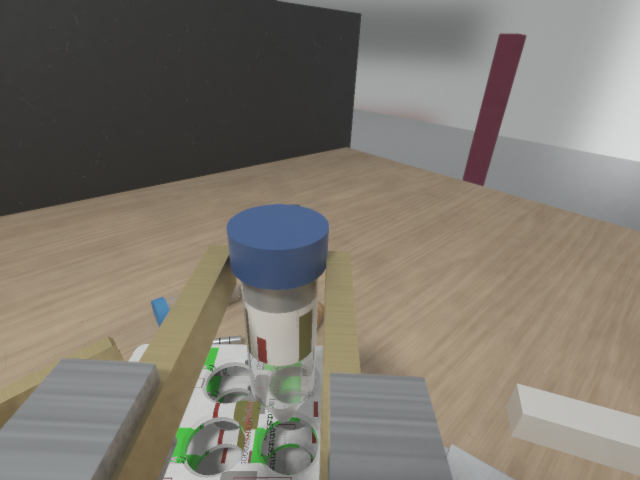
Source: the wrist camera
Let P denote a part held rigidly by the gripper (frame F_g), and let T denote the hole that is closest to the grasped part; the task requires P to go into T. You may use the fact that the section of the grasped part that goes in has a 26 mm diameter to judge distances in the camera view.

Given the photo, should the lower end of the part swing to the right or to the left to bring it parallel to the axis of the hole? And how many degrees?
0°
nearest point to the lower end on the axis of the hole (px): (289, 414)
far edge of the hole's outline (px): (289, 414)

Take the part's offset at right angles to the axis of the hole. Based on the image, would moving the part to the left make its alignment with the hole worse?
Yes

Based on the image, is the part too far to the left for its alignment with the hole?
Yes
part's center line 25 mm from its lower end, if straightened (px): (282, 377)
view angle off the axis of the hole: 30°
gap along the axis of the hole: 20.6 mm
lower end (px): (283, 415)
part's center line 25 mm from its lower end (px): (282, 377)
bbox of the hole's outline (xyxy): [260, 414, 318, 472]
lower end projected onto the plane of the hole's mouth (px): (284, 442)
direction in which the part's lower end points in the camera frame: [-0.04, 0.87, 0.48]
